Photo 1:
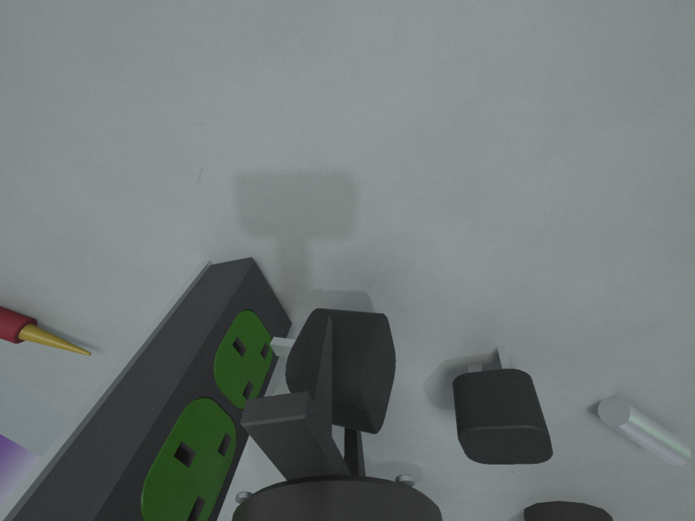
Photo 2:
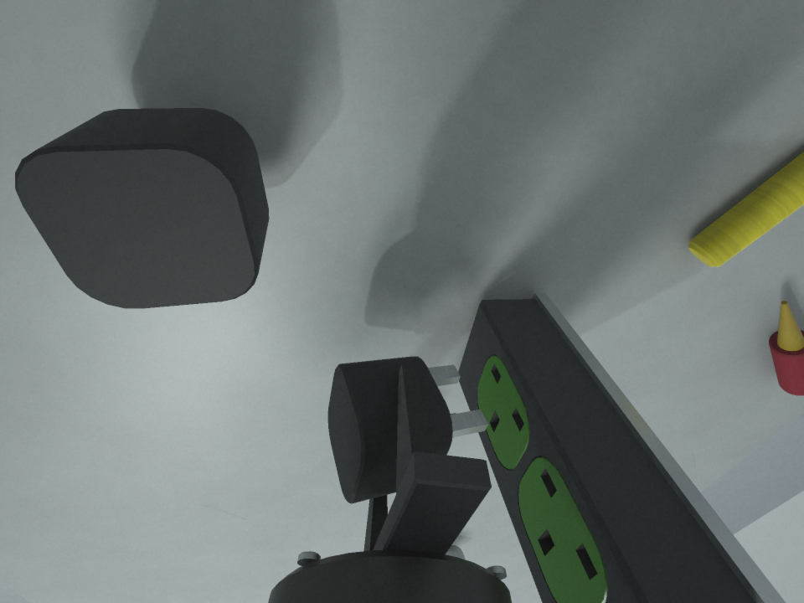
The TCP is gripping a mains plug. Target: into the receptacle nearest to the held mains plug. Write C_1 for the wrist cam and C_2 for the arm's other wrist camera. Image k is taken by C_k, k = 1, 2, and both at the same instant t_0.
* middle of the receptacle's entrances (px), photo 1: [247, 357]
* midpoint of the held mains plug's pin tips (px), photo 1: [279, 356]
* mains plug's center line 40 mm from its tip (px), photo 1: [363, 369]
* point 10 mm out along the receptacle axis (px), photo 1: [266, 355]
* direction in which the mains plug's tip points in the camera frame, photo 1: [-0.92, -0.02, 0.38]
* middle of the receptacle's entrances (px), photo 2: [499, 410]
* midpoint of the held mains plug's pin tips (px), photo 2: [461, 411]
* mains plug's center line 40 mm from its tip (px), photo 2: [364, 428]
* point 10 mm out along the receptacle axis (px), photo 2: [476, 412]
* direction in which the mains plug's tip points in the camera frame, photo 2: [0.92, -0.04, 0.40]
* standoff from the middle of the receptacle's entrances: 16.6 mm
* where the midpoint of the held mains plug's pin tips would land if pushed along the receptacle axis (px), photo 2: [500, 408]
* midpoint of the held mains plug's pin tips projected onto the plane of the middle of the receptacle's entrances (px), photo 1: [249, 359]
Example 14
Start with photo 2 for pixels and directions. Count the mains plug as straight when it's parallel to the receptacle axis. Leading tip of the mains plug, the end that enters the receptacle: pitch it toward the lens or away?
Toward the lens
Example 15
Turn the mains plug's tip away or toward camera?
toward
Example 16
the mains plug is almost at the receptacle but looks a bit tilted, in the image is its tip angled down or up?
its tip is angled up.
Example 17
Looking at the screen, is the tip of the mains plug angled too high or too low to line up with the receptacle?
Too high
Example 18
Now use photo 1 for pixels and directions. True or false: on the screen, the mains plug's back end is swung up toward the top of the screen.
False
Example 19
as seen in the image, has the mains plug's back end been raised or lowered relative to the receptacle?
it's been lowered.
